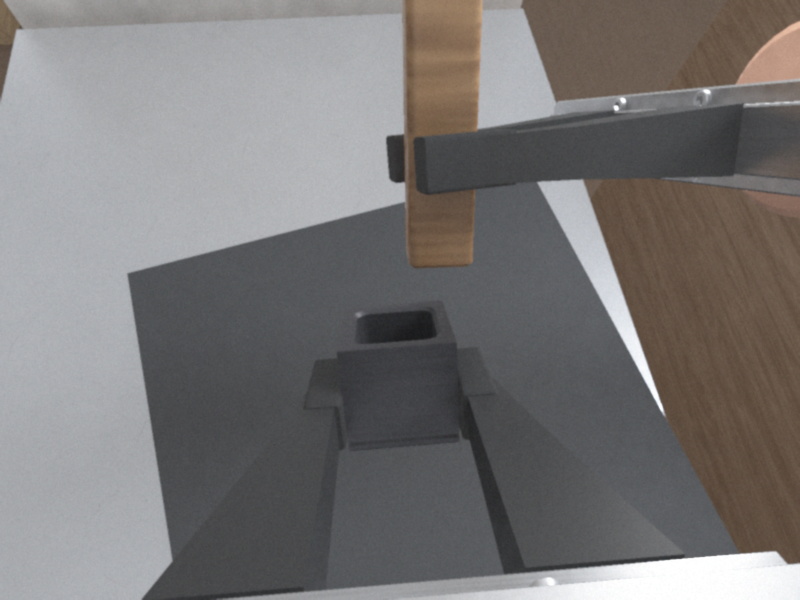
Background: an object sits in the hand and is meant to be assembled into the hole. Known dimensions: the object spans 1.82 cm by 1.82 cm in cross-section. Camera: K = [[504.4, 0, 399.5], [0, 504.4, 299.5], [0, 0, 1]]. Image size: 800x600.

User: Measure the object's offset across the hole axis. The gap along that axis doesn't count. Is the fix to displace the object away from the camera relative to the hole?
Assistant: No
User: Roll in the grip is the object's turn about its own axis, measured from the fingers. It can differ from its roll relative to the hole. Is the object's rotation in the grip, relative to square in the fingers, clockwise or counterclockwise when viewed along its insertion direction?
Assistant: Clockwise
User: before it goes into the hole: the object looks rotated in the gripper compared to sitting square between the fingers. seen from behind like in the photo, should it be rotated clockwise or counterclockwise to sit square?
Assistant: counterclockwise
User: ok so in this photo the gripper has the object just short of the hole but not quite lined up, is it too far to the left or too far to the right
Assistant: too far to the right
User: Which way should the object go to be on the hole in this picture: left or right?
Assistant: left
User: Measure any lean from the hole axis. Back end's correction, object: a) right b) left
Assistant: b
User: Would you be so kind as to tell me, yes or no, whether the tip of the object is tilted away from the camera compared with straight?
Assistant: Yes
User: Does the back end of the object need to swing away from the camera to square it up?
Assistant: Yes
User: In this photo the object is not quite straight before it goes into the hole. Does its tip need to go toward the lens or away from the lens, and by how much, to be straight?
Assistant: Toward the lens, 3°
